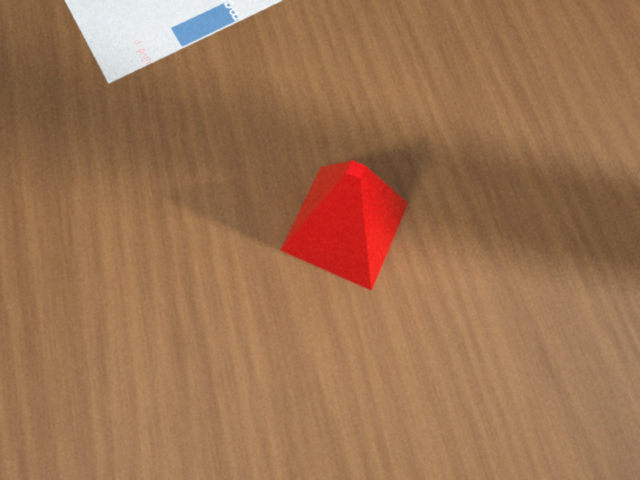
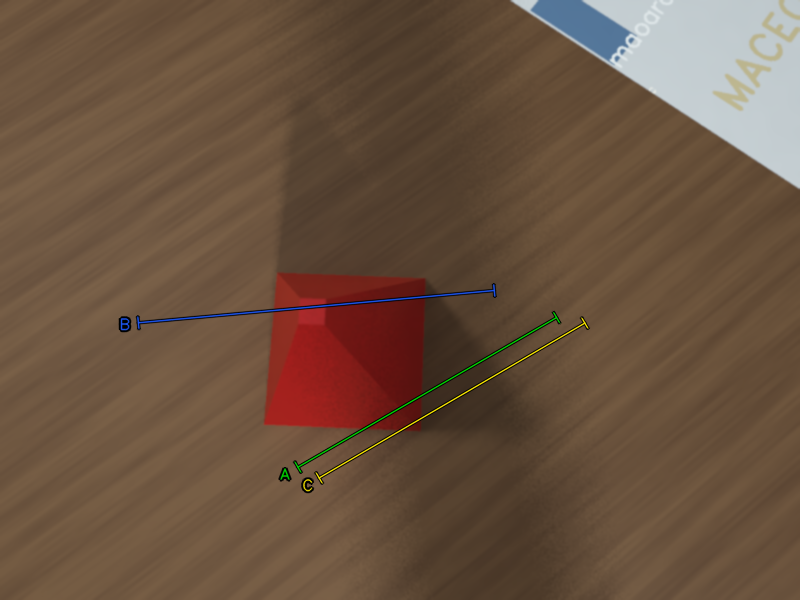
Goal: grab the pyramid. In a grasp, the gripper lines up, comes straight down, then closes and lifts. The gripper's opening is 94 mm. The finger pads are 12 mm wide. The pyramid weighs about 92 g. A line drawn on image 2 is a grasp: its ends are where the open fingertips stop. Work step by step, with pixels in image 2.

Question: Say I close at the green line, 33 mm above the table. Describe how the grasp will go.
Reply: Open fingertips: [297, 467] and [556, 317]
Way in: clear.
The fingers overlap it by 4 mm from their tips.
They only catch its edge, so the first finger pushes it aside.
Answer: A finger catches its edge, and pushes it aside.
